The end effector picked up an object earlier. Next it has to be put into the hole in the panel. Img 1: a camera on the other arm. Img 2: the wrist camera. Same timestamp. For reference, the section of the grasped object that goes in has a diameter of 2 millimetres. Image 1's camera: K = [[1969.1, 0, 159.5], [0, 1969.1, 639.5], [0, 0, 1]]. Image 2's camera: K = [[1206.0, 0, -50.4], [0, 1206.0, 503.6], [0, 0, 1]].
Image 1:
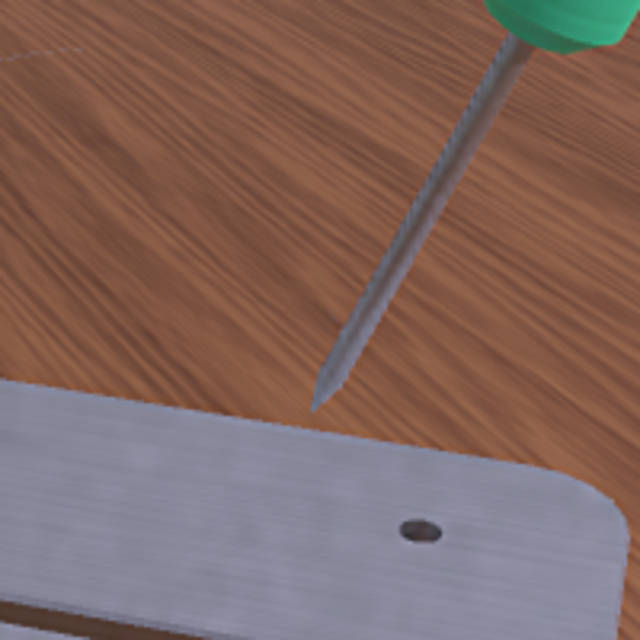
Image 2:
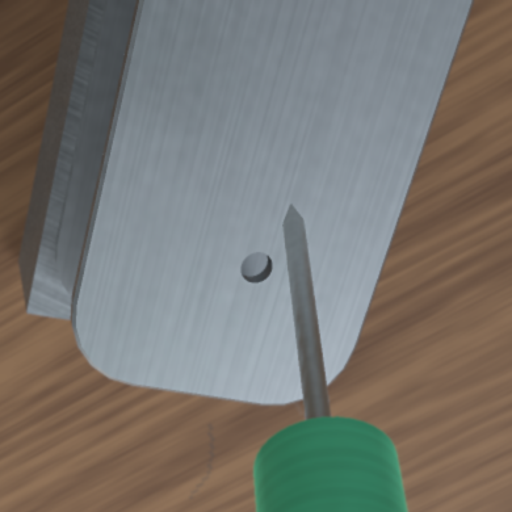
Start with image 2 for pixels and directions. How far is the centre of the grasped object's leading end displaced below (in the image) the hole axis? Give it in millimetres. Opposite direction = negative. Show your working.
Tip at (291, 205), hole at (256, 267)
Gap along the axis ≈ 9.4 mm
Pushed straight in, it lands at (268, 182)
Its miss has a component of 86.0 px up in the image
Scale that way ≈ 9.56 px/mm
Offset = 86.0 / 9.56 = 9.0 mm
Answer: -9.0
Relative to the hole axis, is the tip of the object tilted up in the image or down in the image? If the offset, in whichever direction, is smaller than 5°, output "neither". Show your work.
Tip at (291, 205)
30 mm back along its center line: (319, 425)
If it were straight, that would be at (391, 307)
The difference has a component of 128.8 px down in the image
At about 12.37 px/mm, that's 128.8 / 12.37 = 10.4 mm
Its back end leans asin(10.4 / 30) = 20° that way, so its tip points up in the image
Answer: Up
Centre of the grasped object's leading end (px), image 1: (312, 410)
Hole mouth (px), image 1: (420, 531)
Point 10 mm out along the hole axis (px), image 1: (436, 414)
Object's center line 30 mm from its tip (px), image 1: (512, 57)
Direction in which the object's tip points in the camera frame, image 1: [-0.37, 0.67, 0.64]
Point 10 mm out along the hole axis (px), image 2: (279, 297)
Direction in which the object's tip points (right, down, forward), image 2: [0.11, -0.74, 0.66]
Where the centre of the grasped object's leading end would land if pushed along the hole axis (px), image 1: (301, 520)
